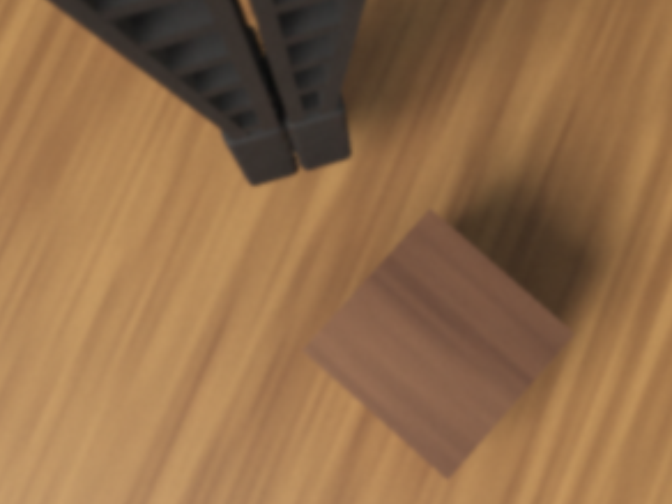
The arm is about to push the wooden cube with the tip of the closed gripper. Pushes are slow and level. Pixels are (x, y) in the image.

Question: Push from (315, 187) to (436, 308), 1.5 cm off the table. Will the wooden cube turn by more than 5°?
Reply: Yes
